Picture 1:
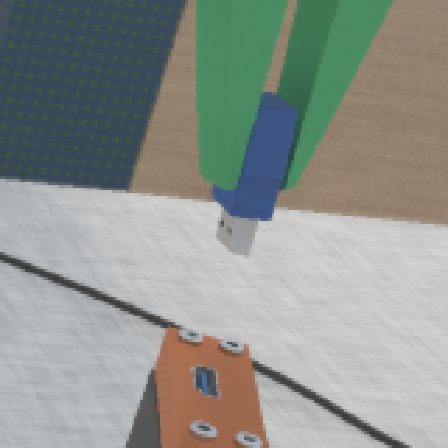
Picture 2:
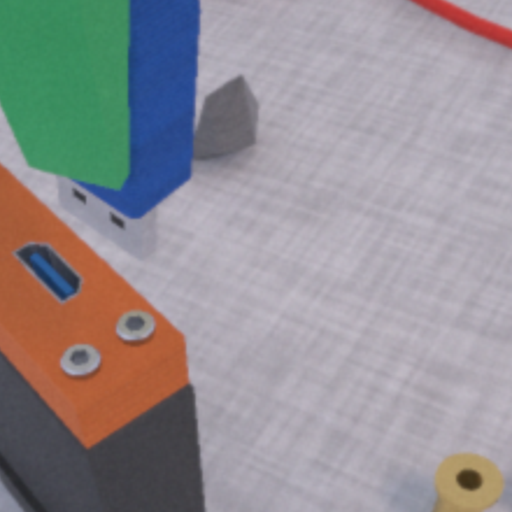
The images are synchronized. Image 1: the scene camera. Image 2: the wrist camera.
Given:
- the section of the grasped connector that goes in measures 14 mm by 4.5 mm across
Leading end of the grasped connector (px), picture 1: (230, 245)
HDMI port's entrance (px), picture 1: (205, 380)
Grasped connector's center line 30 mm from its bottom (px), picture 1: (262, 120)
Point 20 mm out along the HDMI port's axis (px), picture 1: (232, 302)
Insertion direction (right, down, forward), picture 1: [-0.21, 0.86, 0.46]
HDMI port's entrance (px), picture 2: (50, 269)
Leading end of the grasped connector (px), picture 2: (112, 225)
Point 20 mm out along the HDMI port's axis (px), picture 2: (22, 164)
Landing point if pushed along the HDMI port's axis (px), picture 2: (134, 353)
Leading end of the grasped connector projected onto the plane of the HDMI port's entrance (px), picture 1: (199, 337)
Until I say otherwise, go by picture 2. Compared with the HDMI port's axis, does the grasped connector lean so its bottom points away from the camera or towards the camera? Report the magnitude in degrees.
Away, 4 deg
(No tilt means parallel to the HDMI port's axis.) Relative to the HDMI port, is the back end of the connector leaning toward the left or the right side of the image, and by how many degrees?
Toward the right side, 5 degrees
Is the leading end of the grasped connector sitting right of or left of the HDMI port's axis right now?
Right
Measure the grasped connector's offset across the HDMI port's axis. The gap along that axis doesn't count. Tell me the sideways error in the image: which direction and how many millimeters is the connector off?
Right, 9.8 mm
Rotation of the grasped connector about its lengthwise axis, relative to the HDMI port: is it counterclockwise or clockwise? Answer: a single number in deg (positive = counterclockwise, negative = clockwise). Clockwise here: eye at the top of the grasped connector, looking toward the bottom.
11
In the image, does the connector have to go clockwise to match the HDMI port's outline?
Yes.
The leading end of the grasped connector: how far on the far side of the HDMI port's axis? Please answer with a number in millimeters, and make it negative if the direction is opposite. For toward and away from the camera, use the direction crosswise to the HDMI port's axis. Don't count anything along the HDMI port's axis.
-21.2
